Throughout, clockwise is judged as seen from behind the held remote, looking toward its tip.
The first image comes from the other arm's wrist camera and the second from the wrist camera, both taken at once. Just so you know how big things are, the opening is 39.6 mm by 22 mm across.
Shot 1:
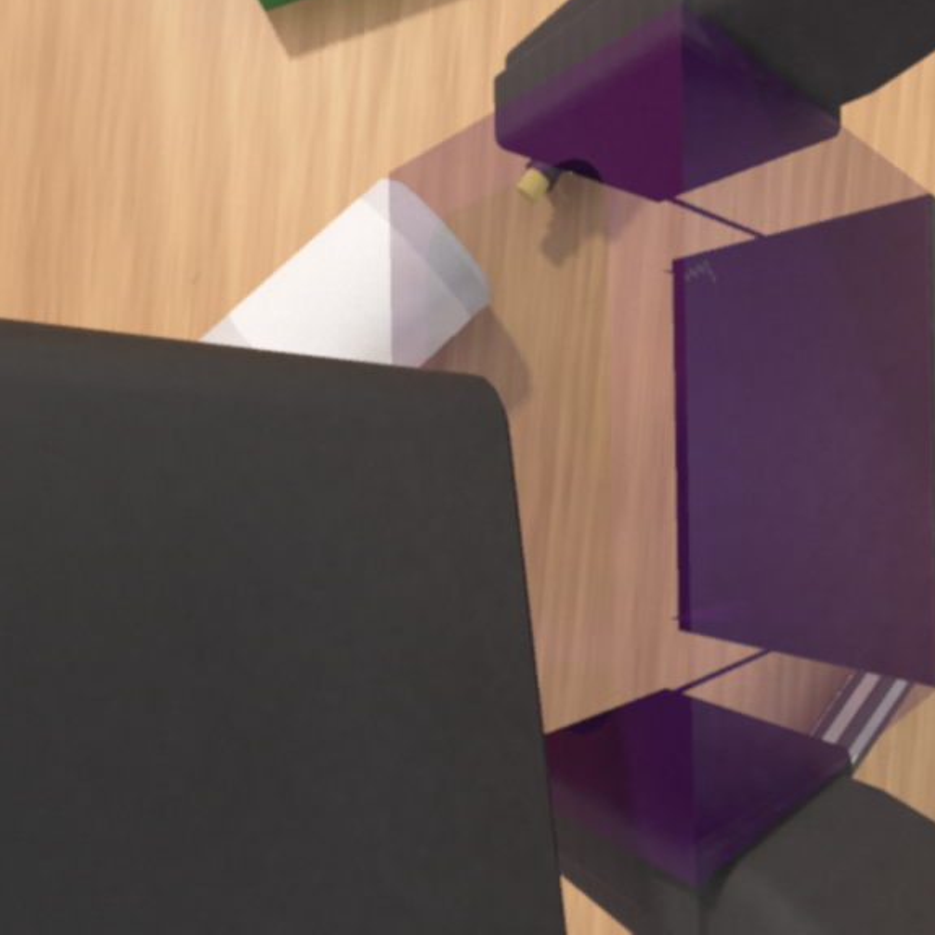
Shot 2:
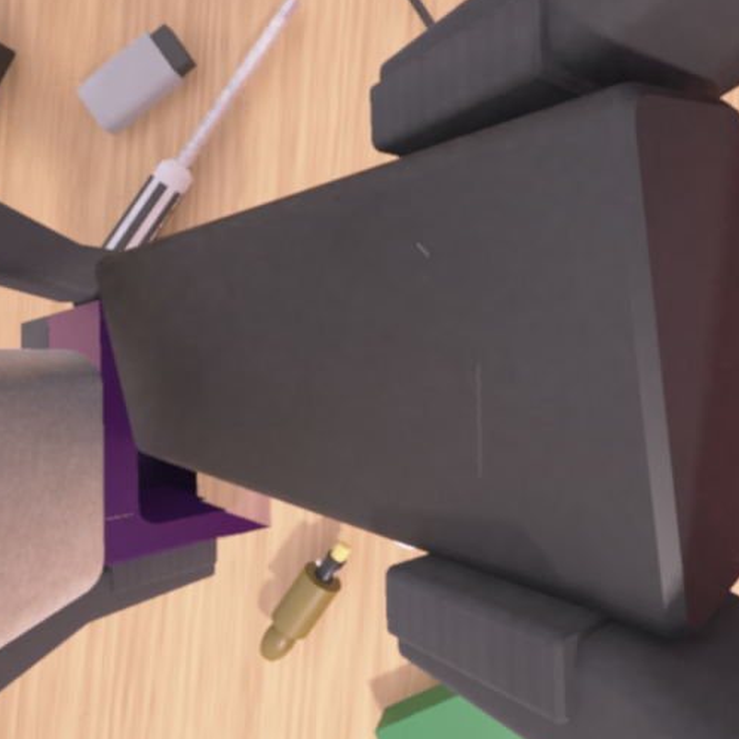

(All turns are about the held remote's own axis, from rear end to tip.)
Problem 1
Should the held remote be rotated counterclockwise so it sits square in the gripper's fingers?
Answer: No
